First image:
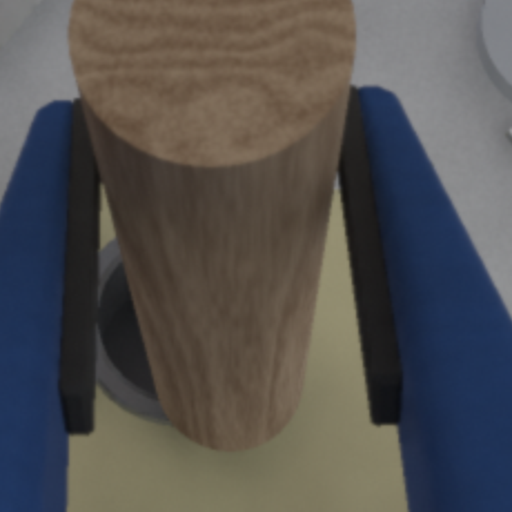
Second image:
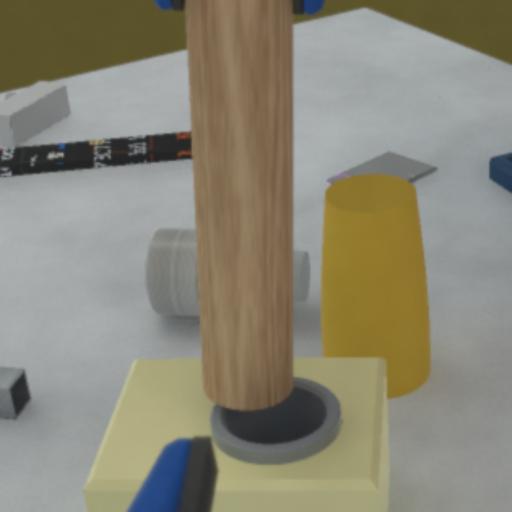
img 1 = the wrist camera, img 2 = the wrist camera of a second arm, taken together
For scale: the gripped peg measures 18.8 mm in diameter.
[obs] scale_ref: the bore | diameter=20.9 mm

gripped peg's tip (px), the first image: (228, 375)
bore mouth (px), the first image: (178, 315)
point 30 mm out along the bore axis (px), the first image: (186, 249)
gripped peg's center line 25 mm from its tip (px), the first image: (226, 328)
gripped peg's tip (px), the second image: (248, 384)
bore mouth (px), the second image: (275, 411)
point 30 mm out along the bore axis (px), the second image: (263, 282)
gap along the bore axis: 1.3 mm
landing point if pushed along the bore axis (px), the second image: (248, 389)
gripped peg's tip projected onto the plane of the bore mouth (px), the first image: (228, 377)
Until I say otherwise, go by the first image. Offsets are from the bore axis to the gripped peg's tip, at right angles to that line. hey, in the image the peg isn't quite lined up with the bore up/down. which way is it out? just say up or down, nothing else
down
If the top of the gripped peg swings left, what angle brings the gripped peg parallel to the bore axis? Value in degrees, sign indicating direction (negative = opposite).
-4.0
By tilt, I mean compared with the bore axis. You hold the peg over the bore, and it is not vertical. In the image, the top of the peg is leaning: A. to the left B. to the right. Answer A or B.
A
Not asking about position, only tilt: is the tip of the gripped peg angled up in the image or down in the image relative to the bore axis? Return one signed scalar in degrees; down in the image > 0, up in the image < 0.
-0.2
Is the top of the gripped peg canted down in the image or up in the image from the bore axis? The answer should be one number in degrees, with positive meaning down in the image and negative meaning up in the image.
+0.2
